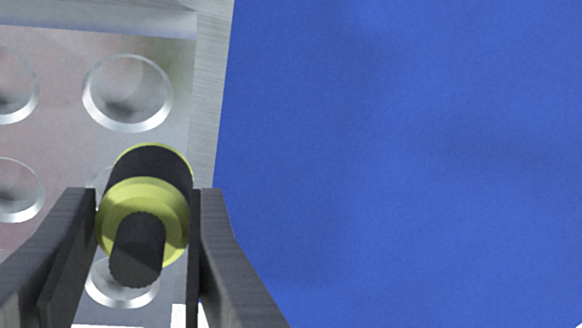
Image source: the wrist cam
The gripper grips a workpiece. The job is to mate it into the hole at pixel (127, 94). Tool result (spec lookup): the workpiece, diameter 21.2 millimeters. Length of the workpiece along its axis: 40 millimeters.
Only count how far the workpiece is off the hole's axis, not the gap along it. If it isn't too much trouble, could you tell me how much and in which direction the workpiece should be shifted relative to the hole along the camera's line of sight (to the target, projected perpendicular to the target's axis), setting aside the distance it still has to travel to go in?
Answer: 9.3 mm toward the camera

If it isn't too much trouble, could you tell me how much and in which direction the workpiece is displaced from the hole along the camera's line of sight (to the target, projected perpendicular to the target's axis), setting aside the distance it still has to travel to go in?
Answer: 9.3 mm away from the camera

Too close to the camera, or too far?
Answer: Too far.

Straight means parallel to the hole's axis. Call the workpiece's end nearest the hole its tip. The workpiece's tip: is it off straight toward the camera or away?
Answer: Away, by 13°.

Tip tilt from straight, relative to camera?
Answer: 13° away from the camera.

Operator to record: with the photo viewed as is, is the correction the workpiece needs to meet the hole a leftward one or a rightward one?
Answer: Leftward

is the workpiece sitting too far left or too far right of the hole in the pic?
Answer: too far right

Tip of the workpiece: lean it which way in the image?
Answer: Left

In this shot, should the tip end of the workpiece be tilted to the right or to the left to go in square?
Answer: It should be tilted to the left.
